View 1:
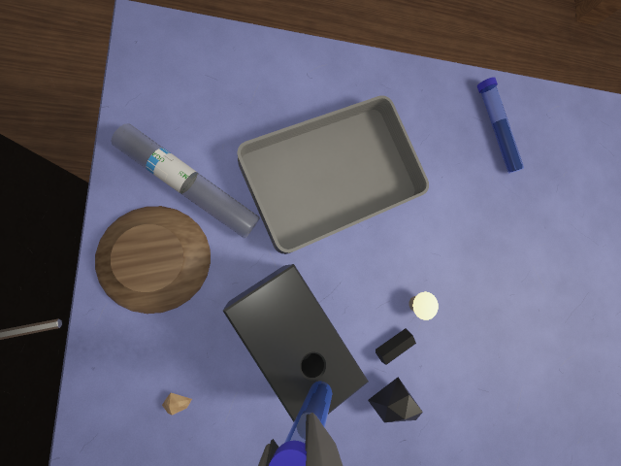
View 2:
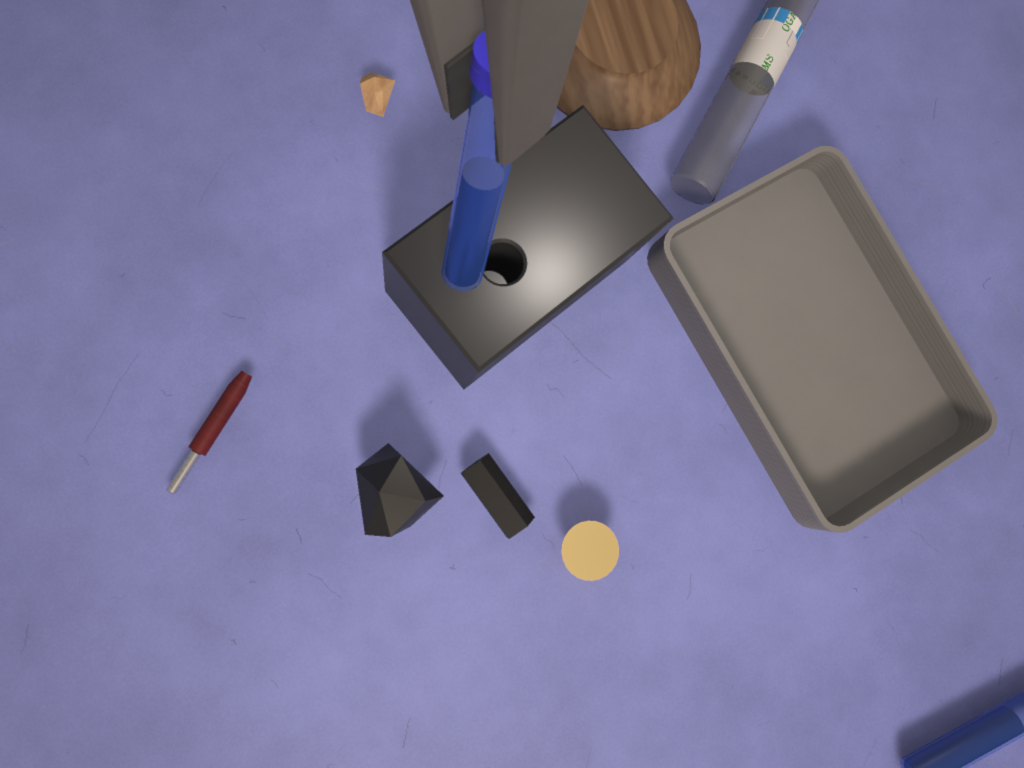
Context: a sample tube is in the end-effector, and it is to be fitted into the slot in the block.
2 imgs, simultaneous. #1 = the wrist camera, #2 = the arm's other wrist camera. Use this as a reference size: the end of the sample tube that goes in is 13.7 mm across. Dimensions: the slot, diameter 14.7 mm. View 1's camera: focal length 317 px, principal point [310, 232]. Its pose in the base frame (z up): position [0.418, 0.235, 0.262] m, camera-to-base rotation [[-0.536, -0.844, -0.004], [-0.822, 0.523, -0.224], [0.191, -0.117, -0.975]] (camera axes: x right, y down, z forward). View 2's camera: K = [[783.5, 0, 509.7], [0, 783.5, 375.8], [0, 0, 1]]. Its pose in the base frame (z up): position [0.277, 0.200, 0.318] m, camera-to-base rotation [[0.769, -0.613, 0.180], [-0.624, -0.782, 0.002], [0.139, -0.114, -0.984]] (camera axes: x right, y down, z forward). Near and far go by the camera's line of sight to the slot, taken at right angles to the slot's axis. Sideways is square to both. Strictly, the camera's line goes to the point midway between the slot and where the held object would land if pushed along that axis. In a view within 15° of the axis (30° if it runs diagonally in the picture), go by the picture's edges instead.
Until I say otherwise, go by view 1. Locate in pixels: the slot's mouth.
[313, 366]
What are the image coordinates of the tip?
[321, 392]
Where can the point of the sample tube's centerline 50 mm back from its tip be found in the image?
[309, 425]
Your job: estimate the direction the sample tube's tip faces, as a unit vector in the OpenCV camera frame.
[0.14, 0.19, 0.97]
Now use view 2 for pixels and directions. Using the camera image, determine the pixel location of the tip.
[461, 274]
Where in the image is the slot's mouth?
[502, 262]
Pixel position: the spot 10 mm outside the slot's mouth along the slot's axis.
[506, 254]
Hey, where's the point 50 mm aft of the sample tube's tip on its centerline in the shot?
[482, 175]
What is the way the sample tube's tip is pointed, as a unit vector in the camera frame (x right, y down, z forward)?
[-0.17, 0.43, 0.88]
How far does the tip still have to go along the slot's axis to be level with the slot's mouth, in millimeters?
3.4 mm
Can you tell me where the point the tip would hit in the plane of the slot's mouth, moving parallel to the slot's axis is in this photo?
[460, 277]
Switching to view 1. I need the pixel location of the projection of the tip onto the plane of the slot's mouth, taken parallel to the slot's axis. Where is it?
[319, 390]
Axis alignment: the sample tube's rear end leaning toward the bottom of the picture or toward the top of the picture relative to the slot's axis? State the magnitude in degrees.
Up, 4 degrees
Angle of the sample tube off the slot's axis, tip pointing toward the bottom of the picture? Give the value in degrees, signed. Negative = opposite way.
4
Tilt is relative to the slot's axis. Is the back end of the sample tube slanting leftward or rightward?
It slants leftward.
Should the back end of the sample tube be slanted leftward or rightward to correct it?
It should be slanted rightward.
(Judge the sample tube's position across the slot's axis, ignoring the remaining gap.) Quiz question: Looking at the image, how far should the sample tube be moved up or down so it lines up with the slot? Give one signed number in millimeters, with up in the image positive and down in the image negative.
+14.8 mm
